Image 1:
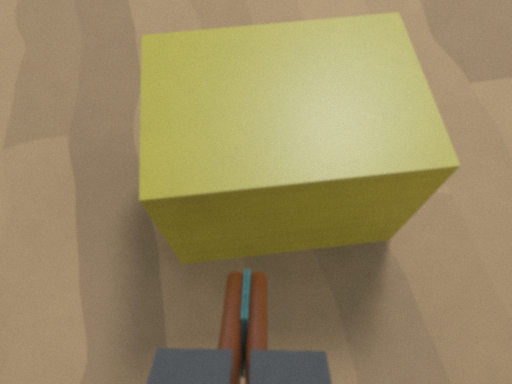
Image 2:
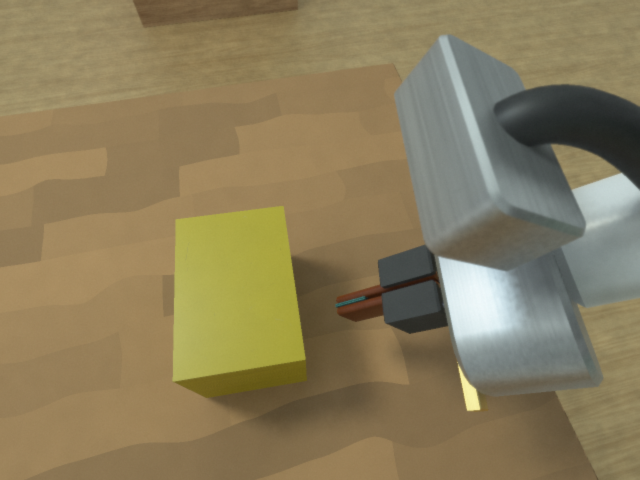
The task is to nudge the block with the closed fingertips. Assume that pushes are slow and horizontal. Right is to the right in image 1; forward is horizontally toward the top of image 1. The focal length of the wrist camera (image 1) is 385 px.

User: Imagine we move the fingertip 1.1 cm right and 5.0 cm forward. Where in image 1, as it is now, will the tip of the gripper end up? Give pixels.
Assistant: [281, 145]

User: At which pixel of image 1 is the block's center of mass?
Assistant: [280, 149]

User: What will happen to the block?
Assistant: It slides along with almost no turn.
